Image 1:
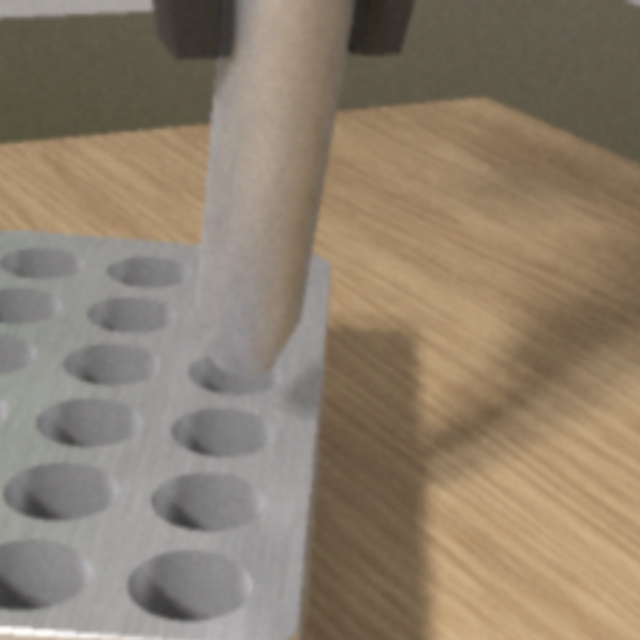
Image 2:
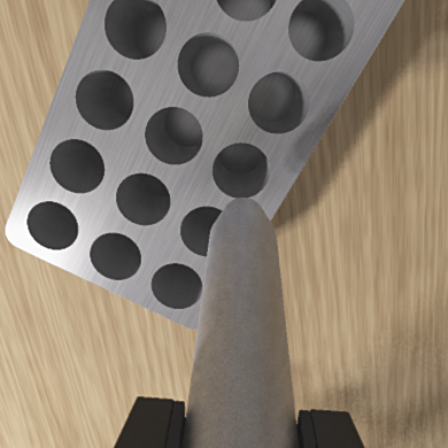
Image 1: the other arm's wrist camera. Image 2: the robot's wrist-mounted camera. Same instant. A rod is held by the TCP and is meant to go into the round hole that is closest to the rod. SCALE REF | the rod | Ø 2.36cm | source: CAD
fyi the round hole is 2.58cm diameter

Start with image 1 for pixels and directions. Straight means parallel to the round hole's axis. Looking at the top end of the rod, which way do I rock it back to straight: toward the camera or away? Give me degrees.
Away from the camera, 15.4°
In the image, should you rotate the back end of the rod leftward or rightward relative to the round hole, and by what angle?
Leftward, 5.2°
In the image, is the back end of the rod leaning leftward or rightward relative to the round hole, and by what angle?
Rightward, 5.2°
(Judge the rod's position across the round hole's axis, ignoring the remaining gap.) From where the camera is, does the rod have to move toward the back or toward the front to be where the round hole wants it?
back
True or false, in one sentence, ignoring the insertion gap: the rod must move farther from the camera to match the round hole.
True, it must move farther from the camera.
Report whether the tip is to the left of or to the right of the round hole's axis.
right
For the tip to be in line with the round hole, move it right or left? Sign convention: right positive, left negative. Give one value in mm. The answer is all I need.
-4.8
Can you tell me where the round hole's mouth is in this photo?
[223, 431]
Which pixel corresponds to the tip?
[243, 356]
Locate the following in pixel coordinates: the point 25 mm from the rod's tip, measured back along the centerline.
[254, 266]
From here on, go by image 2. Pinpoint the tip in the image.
[243, 213]
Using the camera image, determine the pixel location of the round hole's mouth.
[241, 171]
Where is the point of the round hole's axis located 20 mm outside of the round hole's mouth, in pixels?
[241, 184]
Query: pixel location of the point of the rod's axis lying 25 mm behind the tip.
[242, 260]
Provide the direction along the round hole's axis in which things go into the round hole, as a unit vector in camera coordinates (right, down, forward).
[0.06, -0.27, 0.96]
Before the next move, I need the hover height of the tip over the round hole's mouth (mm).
24.9
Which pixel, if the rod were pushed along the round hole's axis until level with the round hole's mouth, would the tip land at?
[242, 193]
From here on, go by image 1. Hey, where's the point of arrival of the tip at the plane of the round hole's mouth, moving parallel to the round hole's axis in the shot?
[242, 450]
